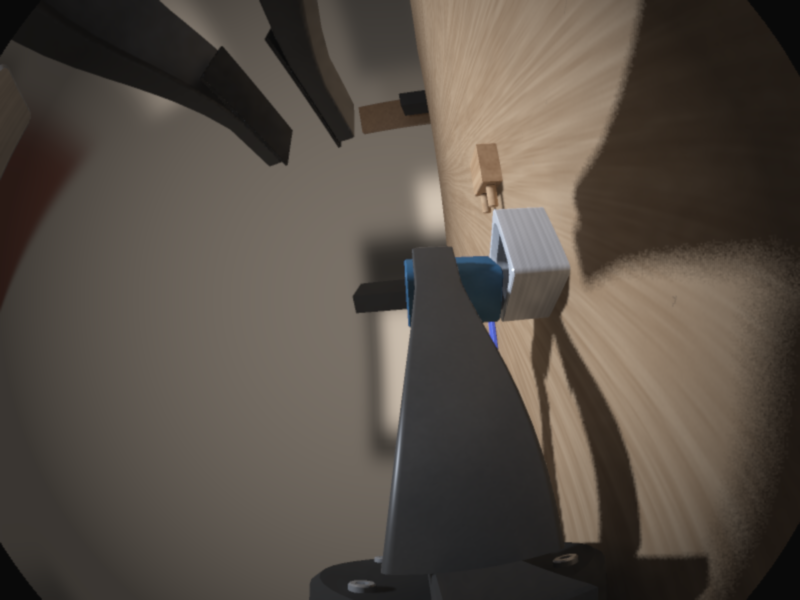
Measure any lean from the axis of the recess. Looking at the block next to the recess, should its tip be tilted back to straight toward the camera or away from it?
Its tip should be tilted back toward the camera.

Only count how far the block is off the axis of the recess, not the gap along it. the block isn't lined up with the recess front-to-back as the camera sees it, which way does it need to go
forward, toward the camera

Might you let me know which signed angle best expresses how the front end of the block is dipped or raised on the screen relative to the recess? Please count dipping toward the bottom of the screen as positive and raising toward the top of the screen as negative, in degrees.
+2°

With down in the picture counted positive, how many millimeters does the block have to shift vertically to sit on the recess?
-7.2 mm
